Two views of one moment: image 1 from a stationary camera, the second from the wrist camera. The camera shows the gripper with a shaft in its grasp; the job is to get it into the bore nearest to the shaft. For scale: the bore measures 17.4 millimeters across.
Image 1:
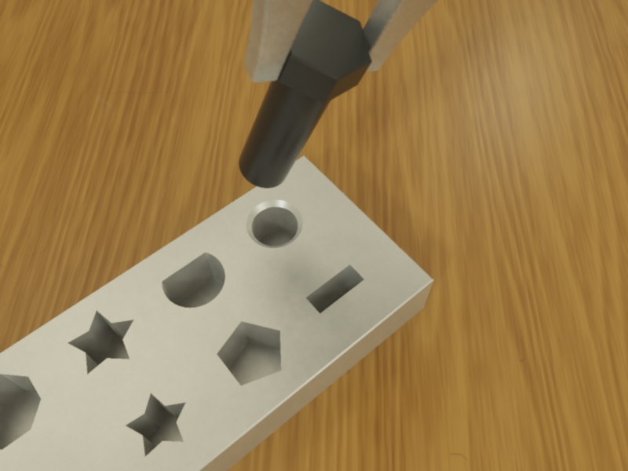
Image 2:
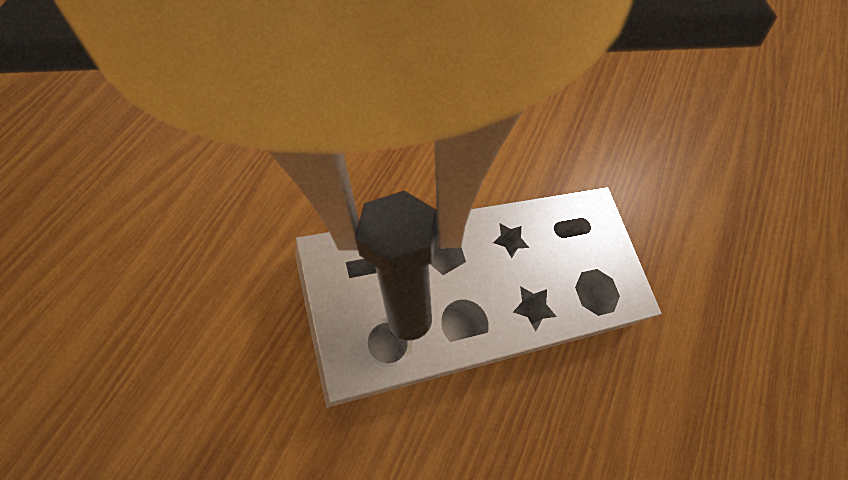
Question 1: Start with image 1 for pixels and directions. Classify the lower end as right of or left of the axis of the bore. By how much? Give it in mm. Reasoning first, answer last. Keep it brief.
Lower end at [262, 169], bore at [274, 223]
Gap along the axis ≈ 34.7 mm
Pushed straight in, it lands at [270, 226]
Its miss has a component of 4.5 px left
Scale that way ≈ 2.7 px/mm
Offset = 4.5 / 2.7 = 1.7 mm
Answer: Left, 1.7 mm
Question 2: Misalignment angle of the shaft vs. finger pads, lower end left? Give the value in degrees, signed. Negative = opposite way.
0
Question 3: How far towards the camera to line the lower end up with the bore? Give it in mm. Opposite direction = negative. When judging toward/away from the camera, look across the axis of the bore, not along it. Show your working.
Image 1: lower end at [262, 169], bore at [274, 223]
Image 2: lower end at [410, 322], bore at [388, 341]
Let g be the gap along the axis, d the offset away from image 1's camera, and s the offset to the right in image 1
s ≈ -1.7 mm
In image 1 it looks 17.7 mm out along the axis: 0.53 g + 0.84 d + 0.01 s = 17.7
In image 2 it looks 10.4 mm out along the axis: 0.25 g - 0.87 d - 0.43 s = 10.4
Solving: g = 35.1 mm, d = -1.0 mm
Answer: -1.0
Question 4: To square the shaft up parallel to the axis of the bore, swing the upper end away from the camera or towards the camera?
Away
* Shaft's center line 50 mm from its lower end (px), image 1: [312, 66]
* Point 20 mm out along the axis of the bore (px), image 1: [270, 192]
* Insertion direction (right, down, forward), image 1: [0.01, 0.51, 0.86]
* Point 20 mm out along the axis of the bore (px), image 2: [397, 332]
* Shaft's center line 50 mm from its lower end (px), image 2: [399, 244]
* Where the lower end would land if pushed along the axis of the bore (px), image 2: [392, 340]
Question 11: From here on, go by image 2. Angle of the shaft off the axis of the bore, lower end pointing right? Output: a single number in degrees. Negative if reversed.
16
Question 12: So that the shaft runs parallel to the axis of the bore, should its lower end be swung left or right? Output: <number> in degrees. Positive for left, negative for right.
16
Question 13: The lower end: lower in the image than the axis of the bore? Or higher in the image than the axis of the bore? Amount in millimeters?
Higher, 0.6 mm
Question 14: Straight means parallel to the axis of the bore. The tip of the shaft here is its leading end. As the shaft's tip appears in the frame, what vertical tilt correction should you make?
Tip tilted up
